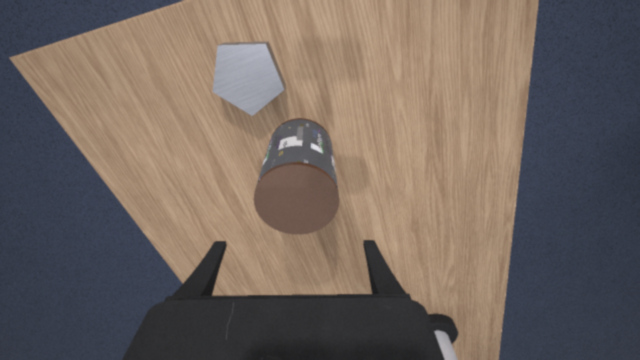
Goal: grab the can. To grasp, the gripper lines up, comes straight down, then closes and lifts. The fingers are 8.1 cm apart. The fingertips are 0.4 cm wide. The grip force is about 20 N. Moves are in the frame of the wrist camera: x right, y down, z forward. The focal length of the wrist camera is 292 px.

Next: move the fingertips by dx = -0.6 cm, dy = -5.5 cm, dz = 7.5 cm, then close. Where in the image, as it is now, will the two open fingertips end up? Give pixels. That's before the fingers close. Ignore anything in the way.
(247, 159) and (343, 159)

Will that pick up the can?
No.

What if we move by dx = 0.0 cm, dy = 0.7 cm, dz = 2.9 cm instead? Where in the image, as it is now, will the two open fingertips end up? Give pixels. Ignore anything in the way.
(239, 244) and (357, 243)

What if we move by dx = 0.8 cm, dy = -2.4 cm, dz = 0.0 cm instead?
(239, 202) and (376, 202)

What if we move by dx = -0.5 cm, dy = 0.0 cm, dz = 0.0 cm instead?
(216, 243) and (354, 242)

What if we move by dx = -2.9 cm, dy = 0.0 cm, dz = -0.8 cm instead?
(169, 246) and (314, 245)

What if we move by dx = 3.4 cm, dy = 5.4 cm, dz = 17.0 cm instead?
(301, 257) and (370, 257)

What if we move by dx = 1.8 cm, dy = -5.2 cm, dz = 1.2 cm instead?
(260, 156) and (388, 157)

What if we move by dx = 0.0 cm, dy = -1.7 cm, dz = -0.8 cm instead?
(221, 216) and (365, 215)

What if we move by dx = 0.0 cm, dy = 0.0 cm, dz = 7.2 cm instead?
(253, 224) and (350, 224)
